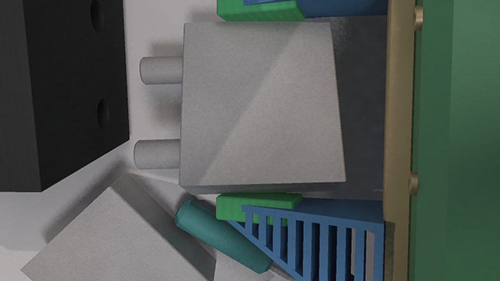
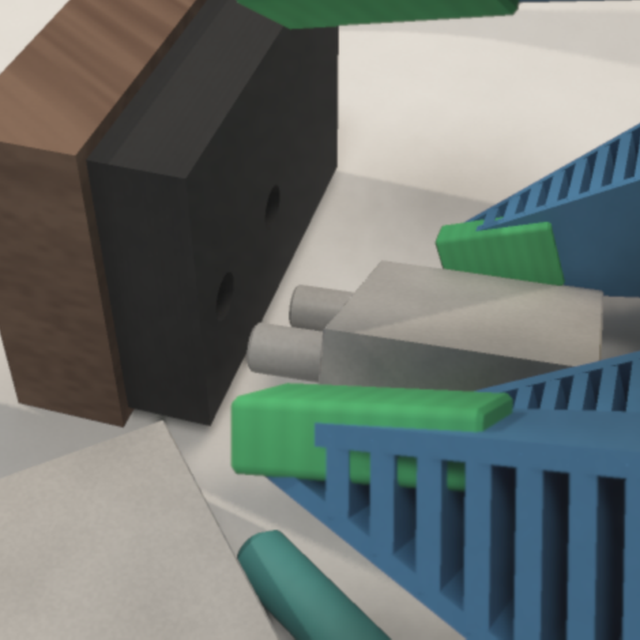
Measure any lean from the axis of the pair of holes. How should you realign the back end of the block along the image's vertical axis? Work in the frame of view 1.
Tilt it down
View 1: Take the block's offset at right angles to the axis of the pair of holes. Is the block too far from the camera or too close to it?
Too far from the camera, by 6 mm.
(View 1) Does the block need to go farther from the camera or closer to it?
Closer to the camera, by 6 mm.
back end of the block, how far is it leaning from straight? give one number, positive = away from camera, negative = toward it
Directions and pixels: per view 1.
-2°
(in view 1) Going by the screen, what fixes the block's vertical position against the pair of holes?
Bring it higher
